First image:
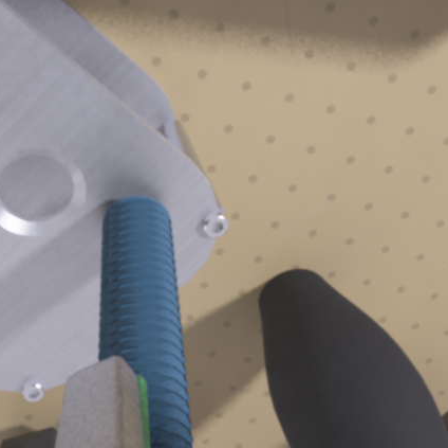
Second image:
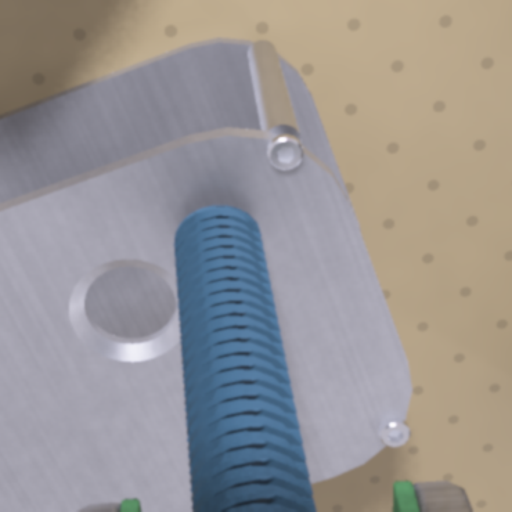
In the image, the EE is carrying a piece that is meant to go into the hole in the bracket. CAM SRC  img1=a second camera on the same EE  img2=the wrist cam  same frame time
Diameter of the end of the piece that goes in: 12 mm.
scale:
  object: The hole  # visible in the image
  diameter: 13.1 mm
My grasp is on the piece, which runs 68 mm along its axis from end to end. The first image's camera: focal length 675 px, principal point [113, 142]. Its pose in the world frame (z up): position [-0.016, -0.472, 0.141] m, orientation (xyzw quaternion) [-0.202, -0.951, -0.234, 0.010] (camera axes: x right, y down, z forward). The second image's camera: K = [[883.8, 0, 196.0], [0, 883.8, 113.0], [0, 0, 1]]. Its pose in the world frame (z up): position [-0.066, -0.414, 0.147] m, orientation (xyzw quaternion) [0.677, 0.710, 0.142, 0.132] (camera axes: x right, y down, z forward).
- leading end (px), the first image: [136, 221]
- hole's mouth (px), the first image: [35, 193]
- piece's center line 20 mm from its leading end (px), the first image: [139, 309]
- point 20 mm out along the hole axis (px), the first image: [37, 265]
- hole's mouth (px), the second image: [129, 311]
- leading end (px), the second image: [217, 238]
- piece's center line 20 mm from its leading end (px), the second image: [232, 351]
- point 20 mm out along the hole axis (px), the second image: [119, 409]
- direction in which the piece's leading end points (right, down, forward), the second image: [-0.07, -0.52, 0.85]
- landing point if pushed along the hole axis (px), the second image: [216, 230]
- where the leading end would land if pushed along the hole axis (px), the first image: [134, 214]

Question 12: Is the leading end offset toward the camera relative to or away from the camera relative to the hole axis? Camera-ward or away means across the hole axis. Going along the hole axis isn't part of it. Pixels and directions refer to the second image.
toward

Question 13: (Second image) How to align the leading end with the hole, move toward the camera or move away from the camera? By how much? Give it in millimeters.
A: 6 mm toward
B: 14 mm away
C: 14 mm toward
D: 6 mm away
B

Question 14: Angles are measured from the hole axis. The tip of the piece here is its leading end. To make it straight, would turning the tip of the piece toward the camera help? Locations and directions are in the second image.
No

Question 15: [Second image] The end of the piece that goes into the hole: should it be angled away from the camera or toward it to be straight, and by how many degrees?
Away from the camera, 9°

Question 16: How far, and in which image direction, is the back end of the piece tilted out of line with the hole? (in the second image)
4° to the right

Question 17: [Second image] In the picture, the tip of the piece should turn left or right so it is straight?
right
